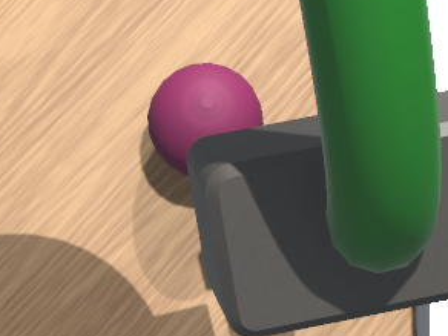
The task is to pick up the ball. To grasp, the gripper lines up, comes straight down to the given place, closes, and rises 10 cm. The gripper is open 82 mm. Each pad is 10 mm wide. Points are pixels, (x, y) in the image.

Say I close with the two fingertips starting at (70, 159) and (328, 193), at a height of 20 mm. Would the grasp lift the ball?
No
